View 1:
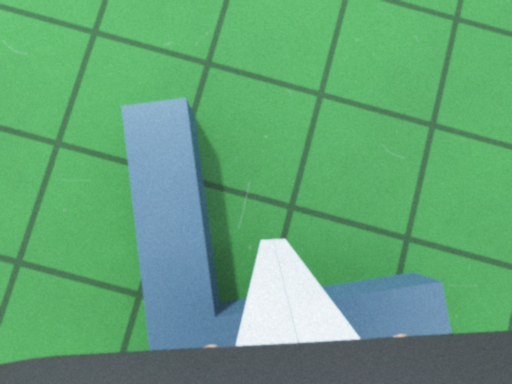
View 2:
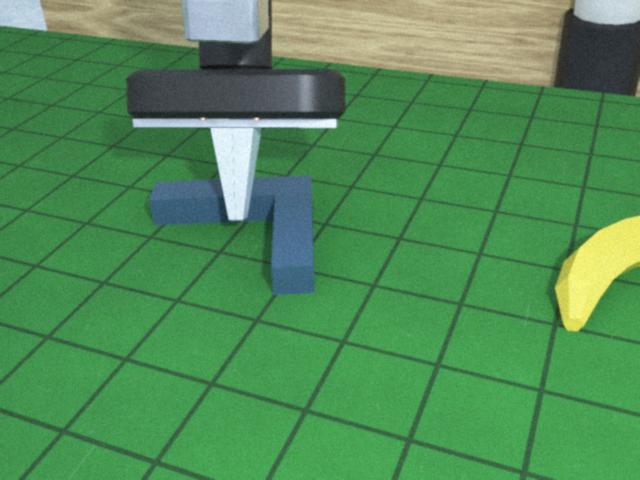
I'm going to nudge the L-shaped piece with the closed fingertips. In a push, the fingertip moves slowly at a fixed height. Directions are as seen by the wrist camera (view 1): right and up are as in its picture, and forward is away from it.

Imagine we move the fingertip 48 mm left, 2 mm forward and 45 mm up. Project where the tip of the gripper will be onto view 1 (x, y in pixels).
(152, 144)

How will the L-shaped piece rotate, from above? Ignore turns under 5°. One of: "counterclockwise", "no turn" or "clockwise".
counterclockwise

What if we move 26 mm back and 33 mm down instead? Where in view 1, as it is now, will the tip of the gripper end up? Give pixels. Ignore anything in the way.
(277, 378)

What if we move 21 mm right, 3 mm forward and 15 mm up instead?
(325, 218)
